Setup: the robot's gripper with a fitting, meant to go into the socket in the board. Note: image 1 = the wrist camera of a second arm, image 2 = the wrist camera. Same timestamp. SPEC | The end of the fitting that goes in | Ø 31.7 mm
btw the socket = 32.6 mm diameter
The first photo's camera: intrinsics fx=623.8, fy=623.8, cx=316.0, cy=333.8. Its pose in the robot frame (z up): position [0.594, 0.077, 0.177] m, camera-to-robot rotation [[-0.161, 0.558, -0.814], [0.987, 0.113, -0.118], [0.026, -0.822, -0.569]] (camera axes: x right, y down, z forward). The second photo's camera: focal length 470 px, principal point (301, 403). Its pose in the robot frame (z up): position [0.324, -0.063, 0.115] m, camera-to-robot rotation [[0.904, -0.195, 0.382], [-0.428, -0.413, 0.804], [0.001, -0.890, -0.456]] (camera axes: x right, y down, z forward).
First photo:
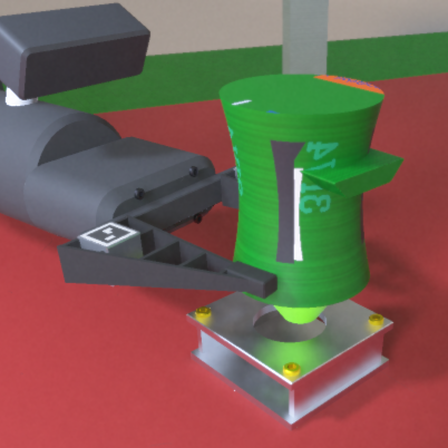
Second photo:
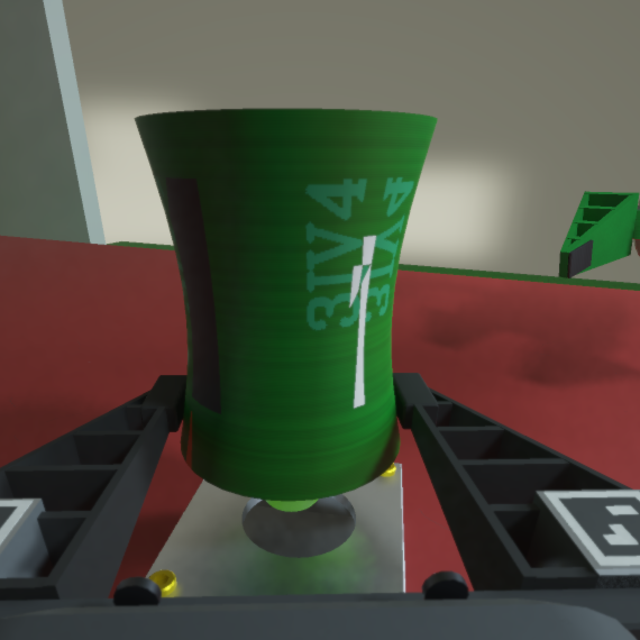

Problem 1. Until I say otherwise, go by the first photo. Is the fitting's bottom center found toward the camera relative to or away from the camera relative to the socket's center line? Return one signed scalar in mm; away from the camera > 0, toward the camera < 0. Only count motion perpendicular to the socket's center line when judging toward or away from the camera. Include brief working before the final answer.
The first photo: bottom at (300, 314), socket at (289, 321)
The second photo: bottom at (291, 494), socket at (298, 515)
Let g be the gap along the axis, d the offset away from the first photo's camera, and s the offset to the right in the first photo
s ≈ 4.6 mm
In the first photo it looks 3.1 mm out along the axis: 0.83 g + 0.55 d - 0.01 s = 3.1
In the second photo it looks 5.9 mm out along the axis: 0.76 g - 0.38 d + 0.53 s = 5.9
Solving: g = 4.2 mm, d = -0.7 mm
Answer: -0.7
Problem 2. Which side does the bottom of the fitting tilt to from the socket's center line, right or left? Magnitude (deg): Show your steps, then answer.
Bottom at (300, 314)
50 mm back along its center line: (301, 206)
If it were straight, that would be at (301, 206)
The difference has a component of 0.7 px left
At about 2.56 px/mm, that's 0.7 / 2.56 = 0.3 mm
Its upper end leans asin(0.3 / 50) = 0° that way
Answer: 0°
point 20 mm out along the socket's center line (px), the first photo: (289, 281)
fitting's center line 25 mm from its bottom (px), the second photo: (290, 419)
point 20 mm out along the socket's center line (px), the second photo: (298, 456)
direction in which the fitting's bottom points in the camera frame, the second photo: [0.00, 0.89, 0.46]
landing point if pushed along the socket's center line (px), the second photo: (291, 505)
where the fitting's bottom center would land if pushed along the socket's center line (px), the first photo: (300, 322)
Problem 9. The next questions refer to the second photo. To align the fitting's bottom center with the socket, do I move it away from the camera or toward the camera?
toward
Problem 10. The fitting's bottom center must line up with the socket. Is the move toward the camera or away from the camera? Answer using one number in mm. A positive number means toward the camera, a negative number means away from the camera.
4.2
